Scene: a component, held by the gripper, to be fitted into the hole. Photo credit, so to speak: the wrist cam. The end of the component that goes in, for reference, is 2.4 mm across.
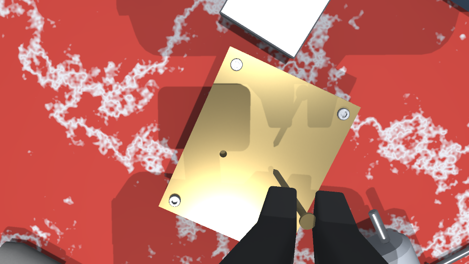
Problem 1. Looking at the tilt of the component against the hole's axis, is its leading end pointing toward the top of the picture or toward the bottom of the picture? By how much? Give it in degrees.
5° up
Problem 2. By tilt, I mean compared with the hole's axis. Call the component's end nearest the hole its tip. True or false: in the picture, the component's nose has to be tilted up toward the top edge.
False
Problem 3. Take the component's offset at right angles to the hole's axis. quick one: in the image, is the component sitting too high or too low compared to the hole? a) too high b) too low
b
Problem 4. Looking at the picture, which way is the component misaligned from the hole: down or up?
Down
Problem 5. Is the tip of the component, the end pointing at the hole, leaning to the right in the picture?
No
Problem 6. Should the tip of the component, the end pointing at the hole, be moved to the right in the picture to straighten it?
Yes
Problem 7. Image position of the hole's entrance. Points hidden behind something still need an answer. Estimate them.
[223, 153]
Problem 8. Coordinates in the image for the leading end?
[273, 169]
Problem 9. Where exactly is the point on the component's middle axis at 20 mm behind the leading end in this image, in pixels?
[286, 189]
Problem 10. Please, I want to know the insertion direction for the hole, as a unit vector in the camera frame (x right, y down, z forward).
[0.00, -0.18, 0.98]
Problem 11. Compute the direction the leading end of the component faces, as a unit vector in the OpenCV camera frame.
[-0.15, -0.27, 0.95]
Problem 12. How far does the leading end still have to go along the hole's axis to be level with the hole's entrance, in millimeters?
Hard to tell when looking along the axis: probably 9 to 29 mm. A look from the side would help.
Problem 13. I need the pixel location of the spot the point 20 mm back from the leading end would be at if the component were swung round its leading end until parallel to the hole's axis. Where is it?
[278, 184]
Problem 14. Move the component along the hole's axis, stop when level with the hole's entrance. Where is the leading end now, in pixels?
[271, 161]
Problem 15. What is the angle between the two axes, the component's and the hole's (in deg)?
10
